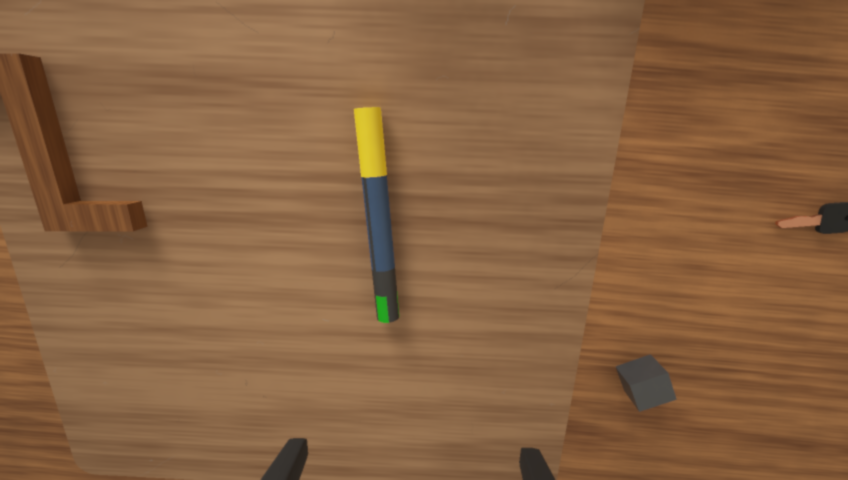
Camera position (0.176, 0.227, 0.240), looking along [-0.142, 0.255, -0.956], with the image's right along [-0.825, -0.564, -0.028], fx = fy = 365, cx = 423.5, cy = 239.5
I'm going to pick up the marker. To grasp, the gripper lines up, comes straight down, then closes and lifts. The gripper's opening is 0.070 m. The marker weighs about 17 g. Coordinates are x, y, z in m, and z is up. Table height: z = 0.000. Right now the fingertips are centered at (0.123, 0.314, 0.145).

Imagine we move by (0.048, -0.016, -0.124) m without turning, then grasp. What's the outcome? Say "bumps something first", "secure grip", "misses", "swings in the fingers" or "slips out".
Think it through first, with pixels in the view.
Open fingertips: (318, 229) and (430, 232)
Their height above the table: 0.020 m
Way in: clear.
Between the pads: nothing. They close 0.004 m short of it.
Answer: misses
